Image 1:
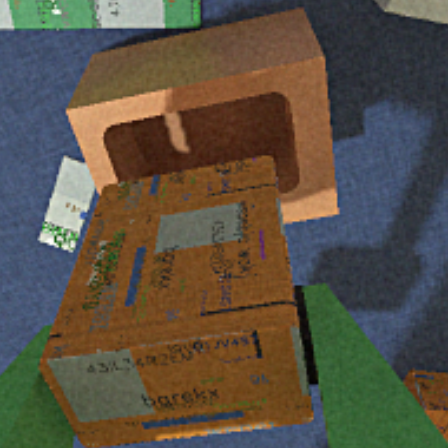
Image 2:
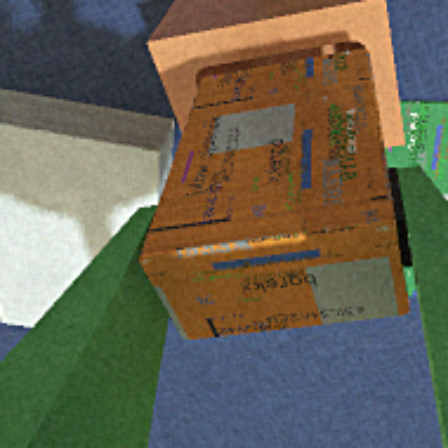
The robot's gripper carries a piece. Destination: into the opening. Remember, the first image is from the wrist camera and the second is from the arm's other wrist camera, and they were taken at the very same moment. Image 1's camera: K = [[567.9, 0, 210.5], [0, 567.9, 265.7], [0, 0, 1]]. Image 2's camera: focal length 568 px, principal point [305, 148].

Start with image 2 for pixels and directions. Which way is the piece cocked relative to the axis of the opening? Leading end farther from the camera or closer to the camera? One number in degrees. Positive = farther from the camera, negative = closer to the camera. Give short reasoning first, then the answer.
If it were straight, the piece would be seen about 29° from end-on
It's seen about 32° from end-on
Its back end leans 32 - 29 = 3° farther from the camera, so its leading end points closer to the camera
Answer: -3
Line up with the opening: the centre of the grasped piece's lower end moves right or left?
Left
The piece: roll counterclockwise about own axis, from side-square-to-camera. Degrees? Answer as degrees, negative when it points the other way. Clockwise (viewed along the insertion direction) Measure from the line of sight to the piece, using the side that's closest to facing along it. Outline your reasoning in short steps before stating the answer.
Across its leading end, its midline runs from [212, 116] to [375, 88]
Square to the camera, that would run from [208, 96] to [375, 109]
So it's rolled about 16° counterclockwise
Answer: +16
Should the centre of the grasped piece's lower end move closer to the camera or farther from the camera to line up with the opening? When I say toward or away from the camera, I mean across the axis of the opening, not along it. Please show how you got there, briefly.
Image 2: leading end at [292, 102], opening at [288, 100]
Image 1: leading end at [195, 211], opening at [203, 160]
Let g be the gap along the axis, d the offset away from image 2's camera, and s the offset to the right in image 2
s ≈ 1.5 mm
In image 2 it looks 0.4 mm out along the axis: 0.49 g + 0.87 d - 0.01 s = 0.4
In image 1 it looks 17.5 mm out along the axis: 0.47 g - 0.88 d - 0.08 s = 17.5
Solving: g = 18.7 mm, d = -10.0 mm
Answer: Farther
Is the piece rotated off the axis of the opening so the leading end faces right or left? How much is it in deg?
Left, 1 degree
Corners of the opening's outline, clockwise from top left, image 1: [98, 127], [288, 88], [301, 190], [131, 220]
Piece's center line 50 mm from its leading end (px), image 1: [187, 303]
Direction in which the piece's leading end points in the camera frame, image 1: [0.02, -0.59, 0.81]
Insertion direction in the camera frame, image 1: [0.00, -0.63, 0.78]
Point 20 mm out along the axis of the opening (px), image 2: [284, 128]
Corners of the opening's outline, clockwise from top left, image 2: [190, 69], [366, 38], [381, 130], [221, 155]
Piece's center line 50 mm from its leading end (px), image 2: [285, 196]
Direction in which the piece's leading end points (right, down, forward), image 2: [0.02, -0.59, 0.81]
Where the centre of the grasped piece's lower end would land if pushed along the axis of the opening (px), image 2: [295, 78]
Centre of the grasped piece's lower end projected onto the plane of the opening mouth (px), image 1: [196, 183]
